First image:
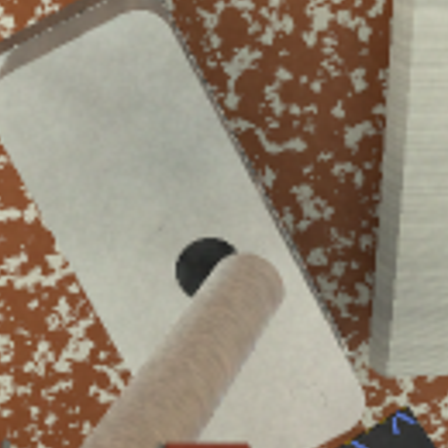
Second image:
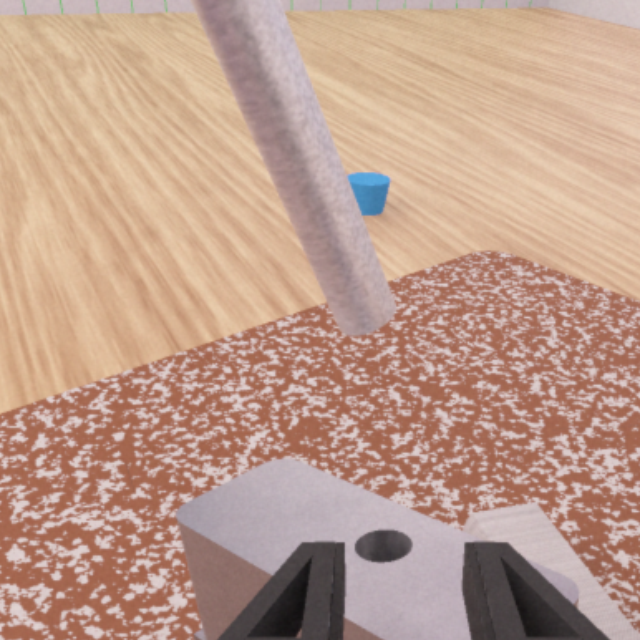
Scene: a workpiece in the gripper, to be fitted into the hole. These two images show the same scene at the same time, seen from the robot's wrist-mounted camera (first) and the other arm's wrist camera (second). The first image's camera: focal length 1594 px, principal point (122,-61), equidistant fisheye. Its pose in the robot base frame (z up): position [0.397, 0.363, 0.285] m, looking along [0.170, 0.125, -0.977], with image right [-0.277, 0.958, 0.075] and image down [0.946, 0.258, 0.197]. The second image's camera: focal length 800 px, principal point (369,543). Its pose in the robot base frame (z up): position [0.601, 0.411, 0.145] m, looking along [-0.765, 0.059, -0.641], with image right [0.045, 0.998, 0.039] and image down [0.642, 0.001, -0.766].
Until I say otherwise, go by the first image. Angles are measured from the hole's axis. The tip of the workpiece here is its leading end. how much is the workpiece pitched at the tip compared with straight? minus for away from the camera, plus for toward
+3°
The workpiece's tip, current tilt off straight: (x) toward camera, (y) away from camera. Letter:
x
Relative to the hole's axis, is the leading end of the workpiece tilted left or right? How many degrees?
Right, 21 degrees
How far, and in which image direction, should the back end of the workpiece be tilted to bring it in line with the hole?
21° to the right
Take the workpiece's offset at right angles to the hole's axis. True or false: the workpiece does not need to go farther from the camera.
False
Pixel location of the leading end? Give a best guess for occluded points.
(247,287)
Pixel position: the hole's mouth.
(209,270)
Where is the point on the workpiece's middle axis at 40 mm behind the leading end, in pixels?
(154,423)
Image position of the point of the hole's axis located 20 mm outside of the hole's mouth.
(217,306)
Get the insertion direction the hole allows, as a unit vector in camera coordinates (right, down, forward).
[-0.01, -0.07, 1.00]
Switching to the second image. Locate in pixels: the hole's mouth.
(383,545)
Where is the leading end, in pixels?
(367,316)
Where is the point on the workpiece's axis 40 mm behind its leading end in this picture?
(264,70)
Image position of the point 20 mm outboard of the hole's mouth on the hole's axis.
(377,450)
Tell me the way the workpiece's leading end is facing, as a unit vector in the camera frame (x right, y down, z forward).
[0.34, 0.62, 0.70]
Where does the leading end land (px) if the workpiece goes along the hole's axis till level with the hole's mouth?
(380,518)
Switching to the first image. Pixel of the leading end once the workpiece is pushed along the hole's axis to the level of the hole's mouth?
(226,215)
